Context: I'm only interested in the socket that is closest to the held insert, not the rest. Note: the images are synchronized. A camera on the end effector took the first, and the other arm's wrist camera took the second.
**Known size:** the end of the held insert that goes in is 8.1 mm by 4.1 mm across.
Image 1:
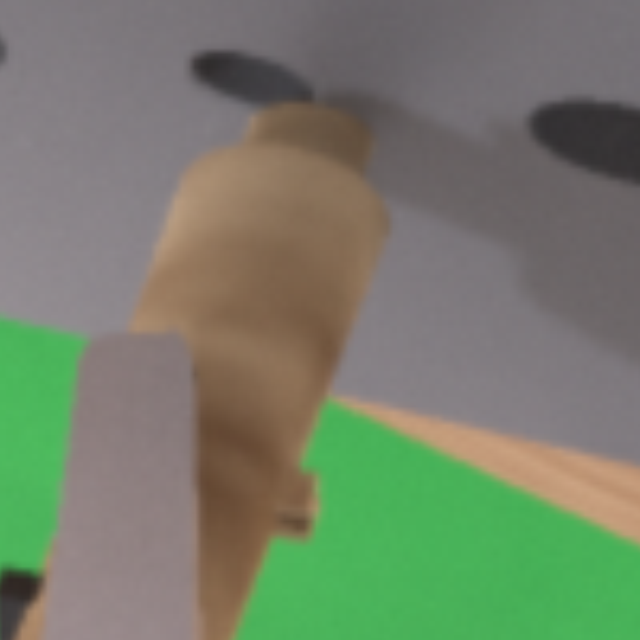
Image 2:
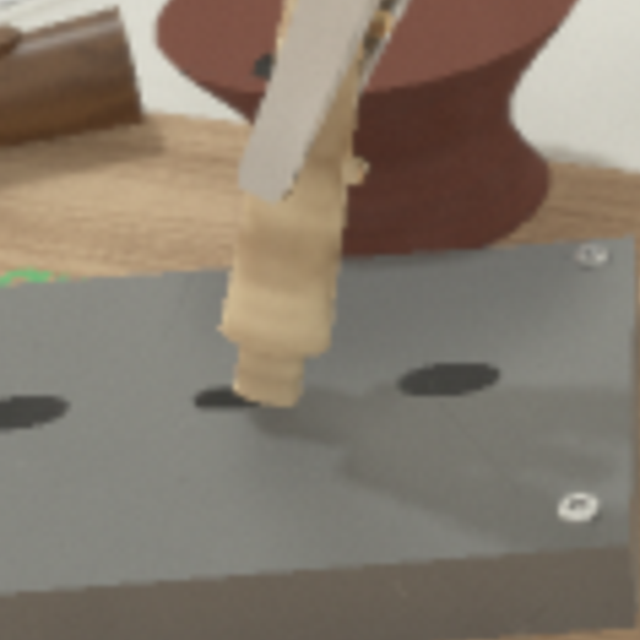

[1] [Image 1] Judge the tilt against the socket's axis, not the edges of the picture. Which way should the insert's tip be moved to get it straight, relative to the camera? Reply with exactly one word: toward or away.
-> toward

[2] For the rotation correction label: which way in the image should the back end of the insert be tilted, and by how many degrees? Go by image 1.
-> Left, 6°

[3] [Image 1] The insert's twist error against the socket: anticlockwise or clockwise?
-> The twist error is clockwise.

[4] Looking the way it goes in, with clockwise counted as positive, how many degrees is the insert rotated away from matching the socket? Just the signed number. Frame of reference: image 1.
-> +12
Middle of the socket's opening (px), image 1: [249, 83]
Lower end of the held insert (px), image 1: [313, 128]
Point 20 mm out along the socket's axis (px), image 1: [101, 334]
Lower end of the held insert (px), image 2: [265, 396]
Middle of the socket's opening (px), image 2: [232, 396]
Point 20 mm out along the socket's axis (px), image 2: [205, 253]
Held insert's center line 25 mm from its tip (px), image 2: [296, 200]
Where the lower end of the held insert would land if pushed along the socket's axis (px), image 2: [267, 403]
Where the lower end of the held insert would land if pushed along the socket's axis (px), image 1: [320, 116]

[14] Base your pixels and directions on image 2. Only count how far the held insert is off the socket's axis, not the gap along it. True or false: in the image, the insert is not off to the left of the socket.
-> True
